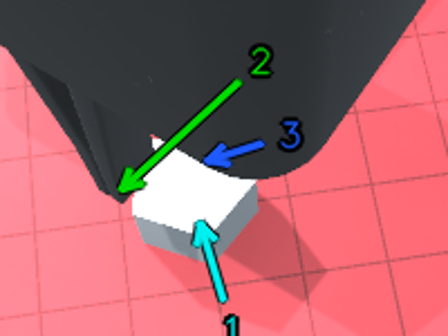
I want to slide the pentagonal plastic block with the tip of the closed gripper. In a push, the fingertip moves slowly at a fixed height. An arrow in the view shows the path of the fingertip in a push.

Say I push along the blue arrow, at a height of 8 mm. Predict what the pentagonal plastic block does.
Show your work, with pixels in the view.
The push goes from (260, 143) to (208, 160).
In the view, it goes mostly left.
The center of mass is at (193, 195). Projected to the push's height, it's at (194, 201).
The push's line passes above the center of mass.
Pushing left, above the center of mass, turns it counterclockwise.
Answer: It slides, and turns counterclockwise by about 25° (seen from above).
